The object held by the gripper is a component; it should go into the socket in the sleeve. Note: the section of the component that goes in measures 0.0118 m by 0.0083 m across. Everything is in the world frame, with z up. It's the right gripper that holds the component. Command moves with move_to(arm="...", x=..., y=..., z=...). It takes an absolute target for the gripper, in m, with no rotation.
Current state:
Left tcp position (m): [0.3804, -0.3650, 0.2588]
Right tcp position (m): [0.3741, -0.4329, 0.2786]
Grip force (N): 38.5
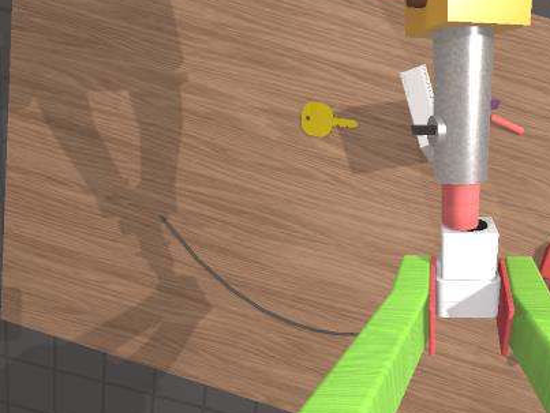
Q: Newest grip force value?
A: 38.5 N
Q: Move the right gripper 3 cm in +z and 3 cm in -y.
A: move_to(arm="right", x=0.3741, y=-0.4629, z=0.3086)
